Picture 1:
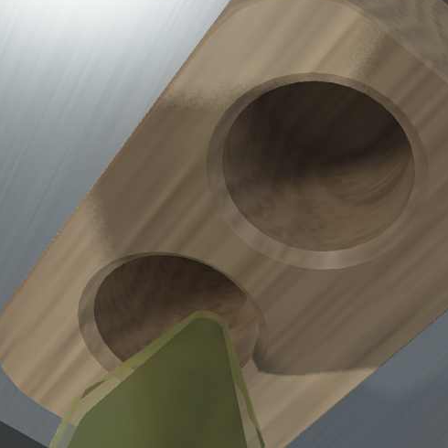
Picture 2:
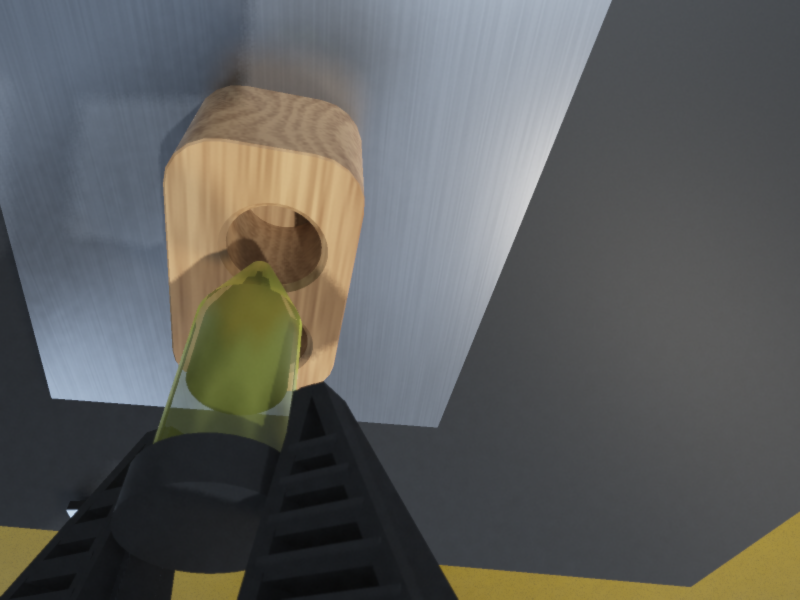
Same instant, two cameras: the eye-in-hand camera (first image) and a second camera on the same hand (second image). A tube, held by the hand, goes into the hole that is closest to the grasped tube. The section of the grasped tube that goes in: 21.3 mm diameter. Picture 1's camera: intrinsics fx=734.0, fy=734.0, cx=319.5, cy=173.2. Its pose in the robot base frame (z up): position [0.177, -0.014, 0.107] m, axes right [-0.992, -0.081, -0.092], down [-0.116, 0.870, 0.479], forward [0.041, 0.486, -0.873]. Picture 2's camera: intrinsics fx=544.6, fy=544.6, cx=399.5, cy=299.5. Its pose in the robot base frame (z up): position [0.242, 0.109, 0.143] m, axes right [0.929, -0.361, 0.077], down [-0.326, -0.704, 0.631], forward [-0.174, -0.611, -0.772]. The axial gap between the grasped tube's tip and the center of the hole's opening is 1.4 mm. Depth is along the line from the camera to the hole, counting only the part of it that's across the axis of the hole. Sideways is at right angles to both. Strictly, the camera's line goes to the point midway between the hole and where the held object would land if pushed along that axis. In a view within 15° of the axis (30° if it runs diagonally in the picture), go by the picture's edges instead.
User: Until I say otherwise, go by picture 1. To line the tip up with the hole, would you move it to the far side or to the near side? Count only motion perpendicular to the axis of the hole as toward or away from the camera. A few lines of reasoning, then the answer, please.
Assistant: Picture 1: tip at (207, 327), hole at (172, 331)
Picture 2: tip at (260, 270), hole at (273, 250)
Let g be the gap along the axis, d the offset away from picture 1's camera, and s the offset to the right in picture 1
s ≈ 3.9 mm
In picture 1 it looks -1.9 mm out along the axis: 0.69 g + 0.72 d - 0.02 s = -1.9
In picture 2 it looks 5.0 mm out along the axis: 0.57 g - 0.76 d + 0.31 s = 5.0
Solving: g = 1.4 mm, d = -3.9 mm
Answer: Far side
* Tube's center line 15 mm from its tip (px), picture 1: (175, 420)
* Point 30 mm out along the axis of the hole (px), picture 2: (257, 340)
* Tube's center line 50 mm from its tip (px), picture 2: (223, 451)
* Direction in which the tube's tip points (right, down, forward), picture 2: [-0.08, -0.63, 0.77]
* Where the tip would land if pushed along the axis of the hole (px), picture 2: (261, 266)
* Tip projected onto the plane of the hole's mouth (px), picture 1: (209, 319)

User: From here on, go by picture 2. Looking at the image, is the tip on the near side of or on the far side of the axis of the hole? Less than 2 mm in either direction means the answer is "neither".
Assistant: Far side
